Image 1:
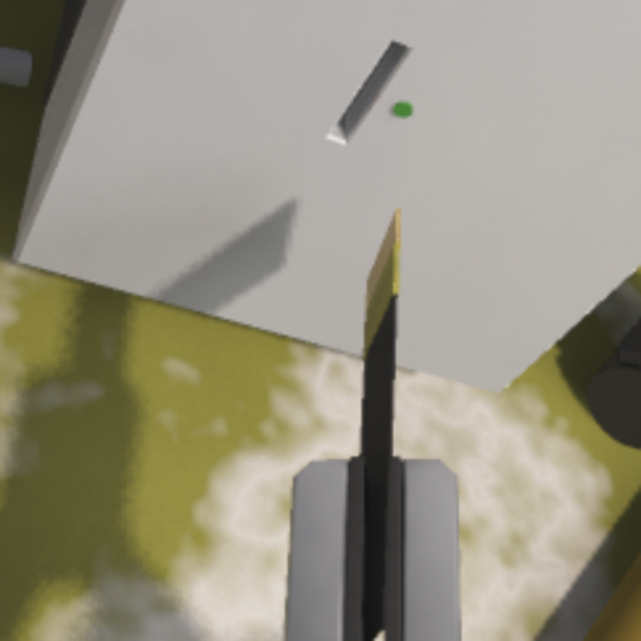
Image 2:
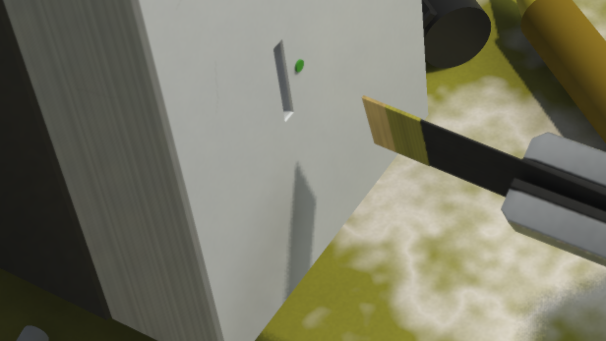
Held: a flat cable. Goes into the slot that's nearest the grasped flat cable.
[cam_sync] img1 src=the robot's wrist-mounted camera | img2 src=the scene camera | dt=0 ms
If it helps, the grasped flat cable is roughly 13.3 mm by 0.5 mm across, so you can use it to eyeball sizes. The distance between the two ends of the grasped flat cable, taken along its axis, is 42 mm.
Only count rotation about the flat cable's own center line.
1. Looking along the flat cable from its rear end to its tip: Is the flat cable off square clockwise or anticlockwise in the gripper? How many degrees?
Clockwise, 15°

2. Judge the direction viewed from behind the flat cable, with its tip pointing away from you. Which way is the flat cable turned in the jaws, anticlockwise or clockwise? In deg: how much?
Clockwise, 15°

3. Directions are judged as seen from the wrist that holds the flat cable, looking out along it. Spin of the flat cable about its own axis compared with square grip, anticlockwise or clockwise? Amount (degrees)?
Clockwise, 15°

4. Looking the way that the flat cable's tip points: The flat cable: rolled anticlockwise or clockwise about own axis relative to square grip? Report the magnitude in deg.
Clockwise, 15°

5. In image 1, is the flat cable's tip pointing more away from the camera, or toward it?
Away
